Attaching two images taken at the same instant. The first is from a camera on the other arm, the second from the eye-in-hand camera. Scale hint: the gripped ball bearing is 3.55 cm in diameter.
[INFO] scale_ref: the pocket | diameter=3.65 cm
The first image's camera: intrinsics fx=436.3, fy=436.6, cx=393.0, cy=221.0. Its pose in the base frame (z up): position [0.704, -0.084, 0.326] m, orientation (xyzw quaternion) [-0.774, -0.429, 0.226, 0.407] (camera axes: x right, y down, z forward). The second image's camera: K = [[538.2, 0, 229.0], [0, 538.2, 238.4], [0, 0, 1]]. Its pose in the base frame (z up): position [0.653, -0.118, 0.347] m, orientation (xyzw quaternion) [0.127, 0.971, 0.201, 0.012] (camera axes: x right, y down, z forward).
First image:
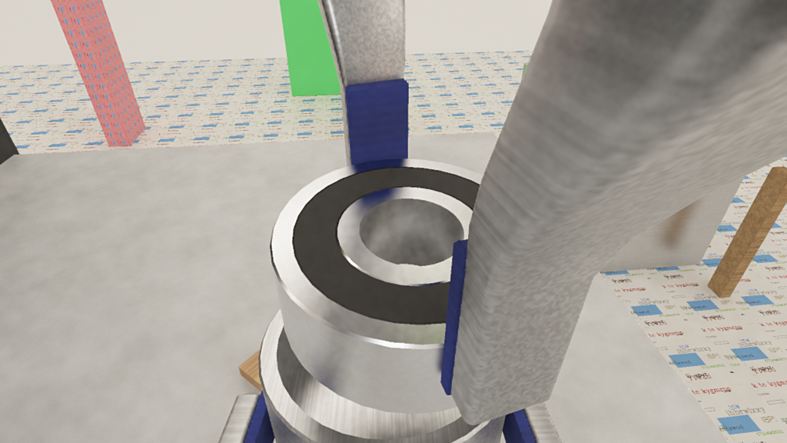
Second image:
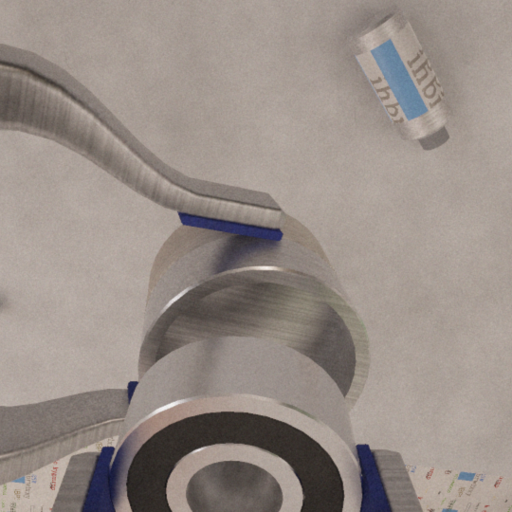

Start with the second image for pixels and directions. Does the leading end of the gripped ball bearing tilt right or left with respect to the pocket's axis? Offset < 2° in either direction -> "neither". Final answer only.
Right

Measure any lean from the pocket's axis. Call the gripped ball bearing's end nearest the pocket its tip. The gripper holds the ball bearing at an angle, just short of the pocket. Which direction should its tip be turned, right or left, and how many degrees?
Left, 7 degrees

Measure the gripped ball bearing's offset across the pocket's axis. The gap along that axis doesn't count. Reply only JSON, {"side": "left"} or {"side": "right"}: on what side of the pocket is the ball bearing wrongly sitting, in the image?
{"side": "left"}

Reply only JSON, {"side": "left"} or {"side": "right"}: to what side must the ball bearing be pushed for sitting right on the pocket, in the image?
{"side": "right"}

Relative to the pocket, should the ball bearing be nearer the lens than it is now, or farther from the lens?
Nearer

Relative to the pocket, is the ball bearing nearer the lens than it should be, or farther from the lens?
Farther

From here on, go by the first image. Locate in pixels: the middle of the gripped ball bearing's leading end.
(406, 296)

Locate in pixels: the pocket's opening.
(387, 336)

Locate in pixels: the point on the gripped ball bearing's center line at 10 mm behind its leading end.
(410, 246)

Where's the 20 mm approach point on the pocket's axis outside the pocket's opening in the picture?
(385, 237)

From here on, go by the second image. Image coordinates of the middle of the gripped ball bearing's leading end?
(238, 429)

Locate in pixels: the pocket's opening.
(255, 372)

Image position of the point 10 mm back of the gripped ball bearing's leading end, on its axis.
(235, 480)

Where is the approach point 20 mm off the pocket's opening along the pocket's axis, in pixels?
(272, 457)

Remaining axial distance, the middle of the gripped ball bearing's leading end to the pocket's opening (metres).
0.0120 m

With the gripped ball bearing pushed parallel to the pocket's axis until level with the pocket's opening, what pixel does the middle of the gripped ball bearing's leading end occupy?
(232, 381)

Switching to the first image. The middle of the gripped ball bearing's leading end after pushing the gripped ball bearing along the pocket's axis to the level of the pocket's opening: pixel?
(405, 352)
